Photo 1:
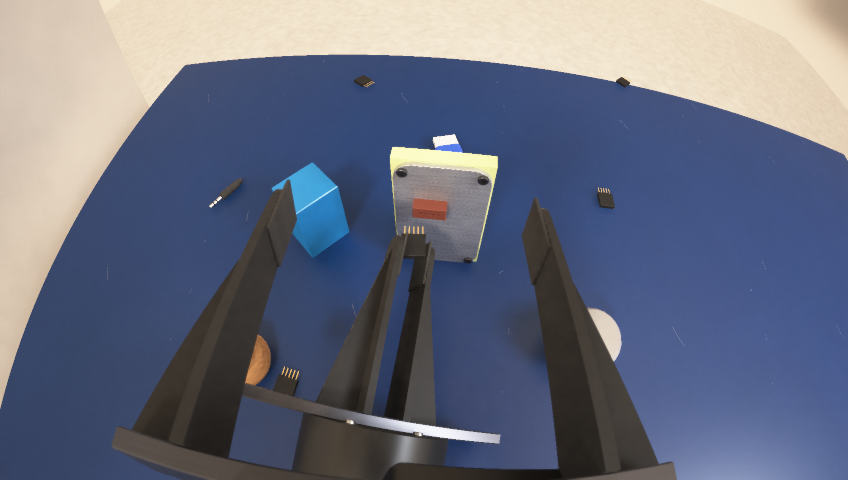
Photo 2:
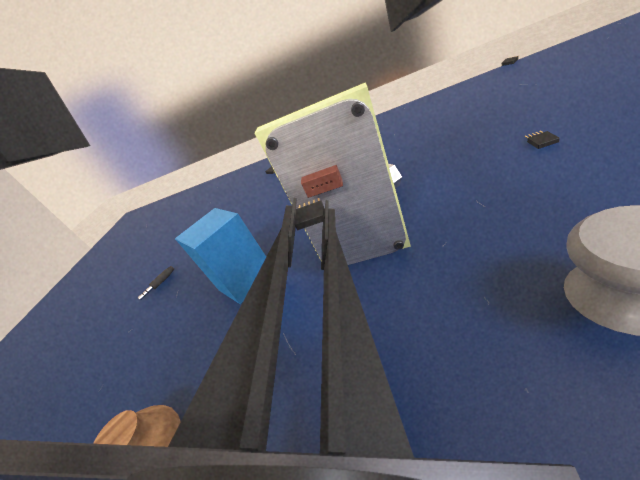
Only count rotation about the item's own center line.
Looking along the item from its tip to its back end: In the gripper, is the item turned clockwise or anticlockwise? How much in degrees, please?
25° clockwise

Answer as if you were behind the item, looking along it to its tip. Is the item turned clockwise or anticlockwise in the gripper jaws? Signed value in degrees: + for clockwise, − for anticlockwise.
-25

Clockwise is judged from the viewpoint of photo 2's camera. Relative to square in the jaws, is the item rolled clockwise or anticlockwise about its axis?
anticlockwise
